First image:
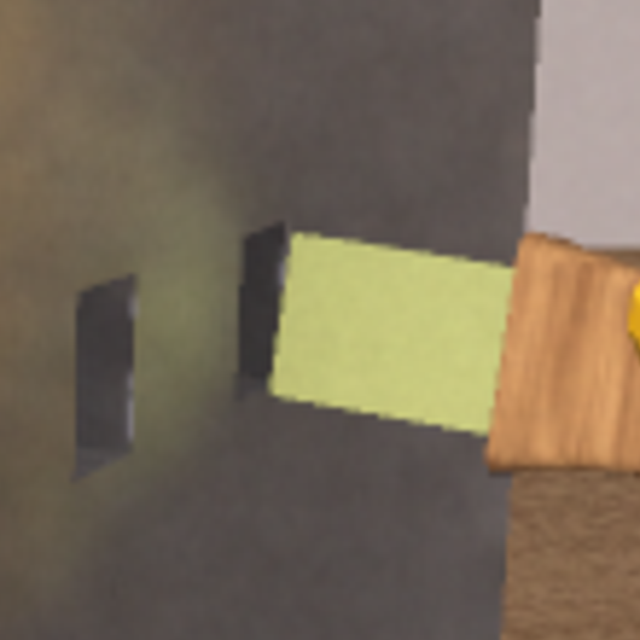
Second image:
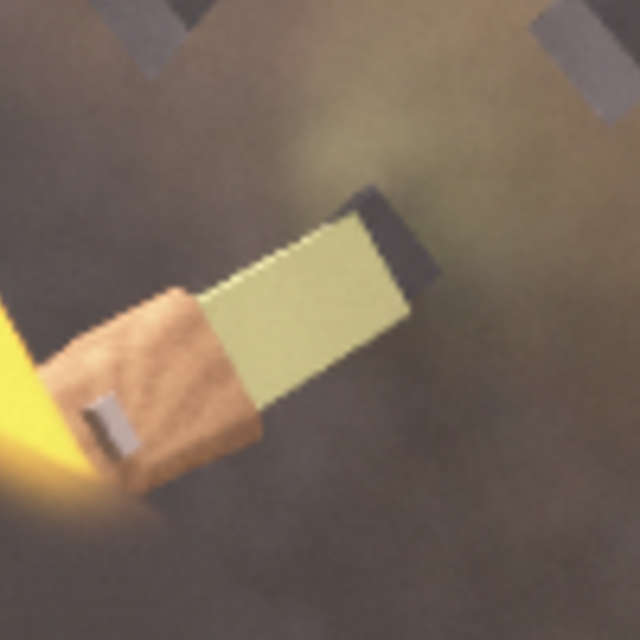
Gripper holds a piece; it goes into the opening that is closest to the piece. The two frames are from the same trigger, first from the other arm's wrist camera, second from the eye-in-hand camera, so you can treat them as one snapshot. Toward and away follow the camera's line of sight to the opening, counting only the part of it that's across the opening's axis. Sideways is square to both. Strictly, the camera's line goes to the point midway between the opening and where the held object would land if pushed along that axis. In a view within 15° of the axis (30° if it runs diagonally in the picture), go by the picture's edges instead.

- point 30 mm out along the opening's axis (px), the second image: [78, 463]

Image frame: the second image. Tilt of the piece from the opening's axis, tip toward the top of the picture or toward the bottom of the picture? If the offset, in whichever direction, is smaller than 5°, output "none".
none

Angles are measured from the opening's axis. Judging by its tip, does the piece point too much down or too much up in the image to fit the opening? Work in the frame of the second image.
down
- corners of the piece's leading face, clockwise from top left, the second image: [269, 259], [356, 214], [409, 309], [318, 349]
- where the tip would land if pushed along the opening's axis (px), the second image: [364, 264]
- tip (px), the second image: [337, 283]
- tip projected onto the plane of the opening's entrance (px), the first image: [261, 310]
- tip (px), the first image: [302, 315]

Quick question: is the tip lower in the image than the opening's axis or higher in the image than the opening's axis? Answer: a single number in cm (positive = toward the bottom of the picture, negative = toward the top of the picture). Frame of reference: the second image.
0.00

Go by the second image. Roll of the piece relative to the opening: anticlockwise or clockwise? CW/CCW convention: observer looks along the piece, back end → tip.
clockwise

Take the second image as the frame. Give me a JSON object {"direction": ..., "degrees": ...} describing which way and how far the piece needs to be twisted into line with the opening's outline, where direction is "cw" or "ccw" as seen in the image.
{"direction": "ccw", "degrees": 11}
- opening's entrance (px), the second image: [364, 264]
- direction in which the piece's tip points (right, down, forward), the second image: [0.76, -0.33, 0.57]
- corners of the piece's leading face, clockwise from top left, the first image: [292, 236], [333, 242], [311, 390], [269, 390]
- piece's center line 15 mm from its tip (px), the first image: [492, 347]
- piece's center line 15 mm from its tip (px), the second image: [189, 372]
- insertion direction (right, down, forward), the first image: [-0.97, -0.13, 0.22]
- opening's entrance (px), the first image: [261, 310]

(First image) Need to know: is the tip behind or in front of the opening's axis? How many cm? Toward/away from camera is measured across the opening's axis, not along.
0.00 cm
